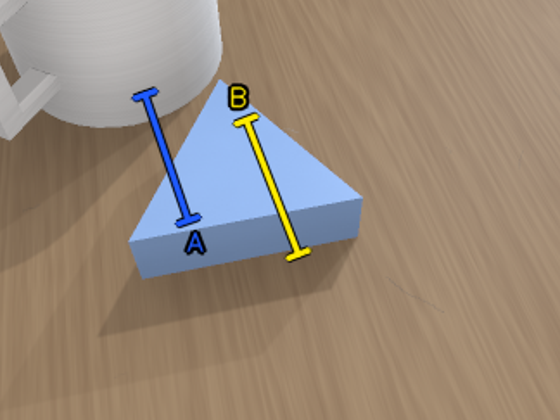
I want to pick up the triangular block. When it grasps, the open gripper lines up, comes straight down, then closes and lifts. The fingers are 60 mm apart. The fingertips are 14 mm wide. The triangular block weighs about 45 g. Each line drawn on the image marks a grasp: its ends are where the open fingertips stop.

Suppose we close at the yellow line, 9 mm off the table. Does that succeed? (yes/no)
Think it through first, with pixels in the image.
Open fingertips: [246, 120] and [298, 254]
Way in: a finger hits the triangular block at [228, 92].
Answer: no
